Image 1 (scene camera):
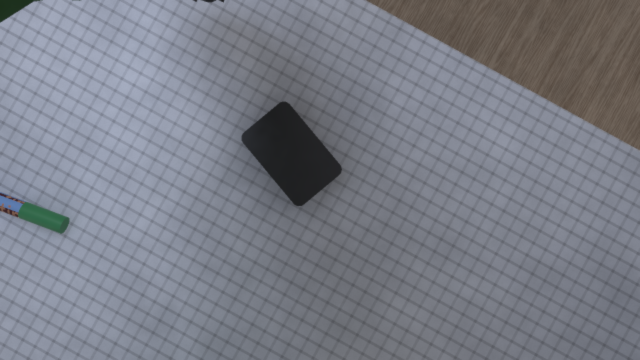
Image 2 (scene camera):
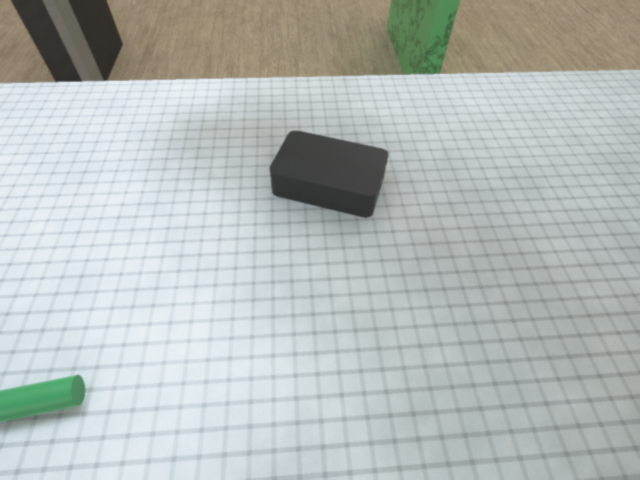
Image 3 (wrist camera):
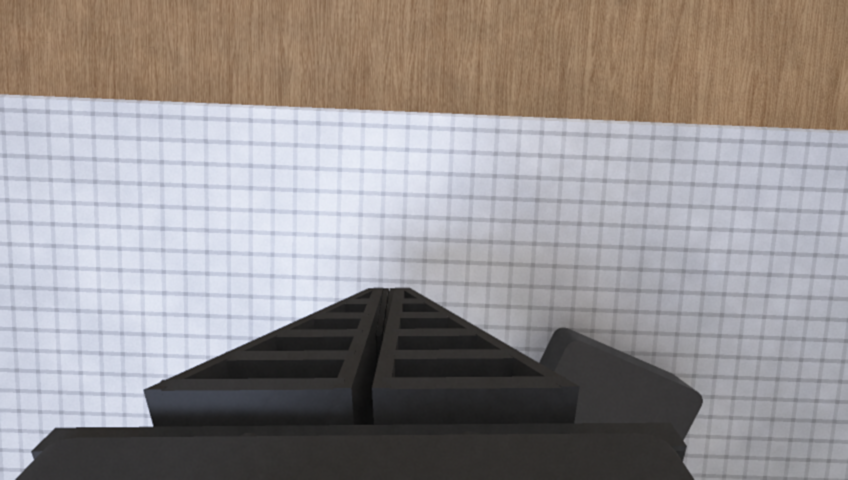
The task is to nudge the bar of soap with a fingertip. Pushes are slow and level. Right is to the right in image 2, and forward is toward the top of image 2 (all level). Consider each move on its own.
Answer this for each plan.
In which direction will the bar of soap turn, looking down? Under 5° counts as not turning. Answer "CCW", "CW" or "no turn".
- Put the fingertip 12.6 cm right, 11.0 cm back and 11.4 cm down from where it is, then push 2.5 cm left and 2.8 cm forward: CW
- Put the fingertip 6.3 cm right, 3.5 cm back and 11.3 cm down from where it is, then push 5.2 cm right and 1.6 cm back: CW
